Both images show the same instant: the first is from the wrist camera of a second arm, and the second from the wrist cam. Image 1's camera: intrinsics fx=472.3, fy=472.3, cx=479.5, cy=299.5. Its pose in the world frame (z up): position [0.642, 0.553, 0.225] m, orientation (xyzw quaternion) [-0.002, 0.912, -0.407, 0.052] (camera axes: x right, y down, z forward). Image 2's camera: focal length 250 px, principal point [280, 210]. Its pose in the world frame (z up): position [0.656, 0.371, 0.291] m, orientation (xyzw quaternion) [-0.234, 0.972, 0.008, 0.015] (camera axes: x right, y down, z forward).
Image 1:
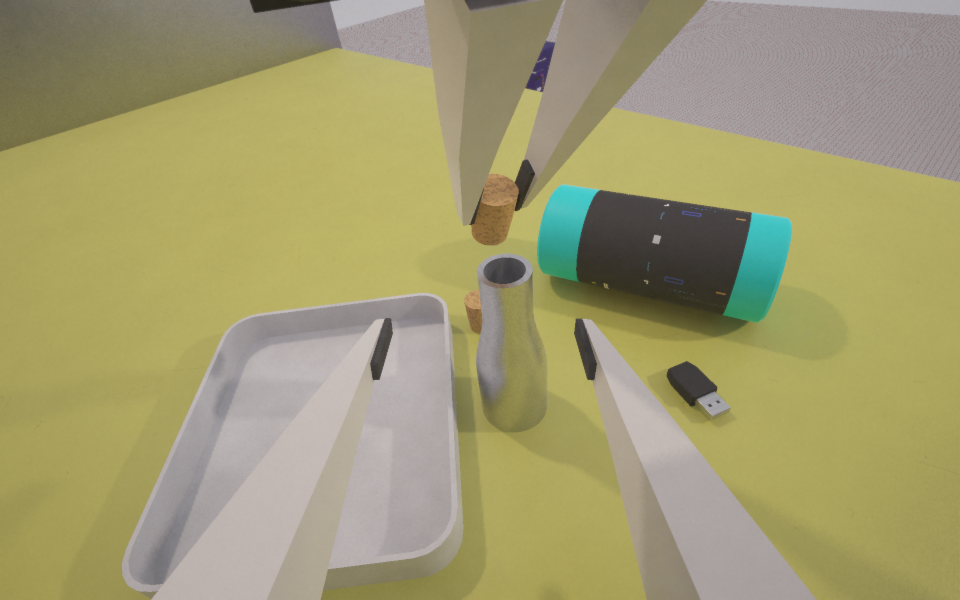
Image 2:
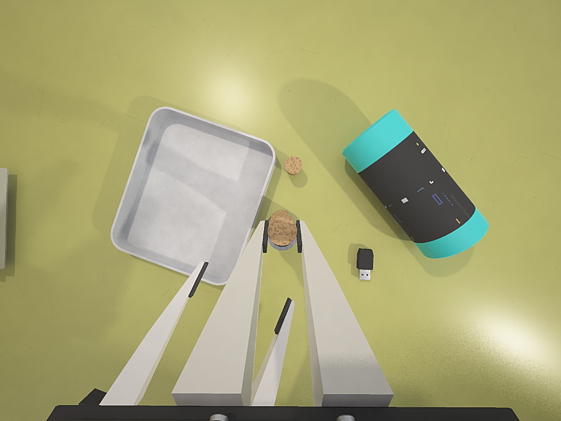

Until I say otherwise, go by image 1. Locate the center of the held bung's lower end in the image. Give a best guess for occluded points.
[489, 232]
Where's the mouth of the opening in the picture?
[504, 270]
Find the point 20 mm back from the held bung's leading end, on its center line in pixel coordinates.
[493, 197]
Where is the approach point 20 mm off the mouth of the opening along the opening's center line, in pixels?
[501, 231]
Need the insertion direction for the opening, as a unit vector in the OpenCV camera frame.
[0.09, 0.74, 0.66]
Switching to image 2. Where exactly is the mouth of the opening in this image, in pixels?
[282, 235]
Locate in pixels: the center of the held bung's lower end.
[281, 220]
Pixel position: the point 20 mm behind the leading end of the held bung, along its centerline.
[282, 229]
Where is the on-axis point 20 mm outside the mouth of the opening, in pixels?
[281, 238]
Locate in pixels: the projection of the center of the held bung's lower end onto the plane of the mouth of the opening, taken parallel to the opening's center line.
[281, 219]
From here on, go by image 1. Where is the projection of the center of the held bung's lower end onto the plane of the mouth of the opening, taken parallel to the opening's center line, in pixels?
[491, 256]
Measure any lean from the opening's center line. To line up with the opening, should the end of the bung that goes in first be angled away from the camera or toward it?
toward
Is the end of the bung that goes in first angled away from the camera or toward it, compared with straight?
away
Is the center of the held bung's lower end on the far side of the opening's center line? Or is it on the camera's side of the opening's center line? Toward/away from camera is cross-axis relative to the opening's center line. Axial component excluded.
far side
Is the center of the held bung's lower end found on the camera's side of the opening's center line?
no
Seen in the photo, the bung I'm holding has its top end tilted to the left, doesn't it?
No
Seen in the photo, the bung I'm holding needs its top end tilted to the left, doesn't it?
Yes
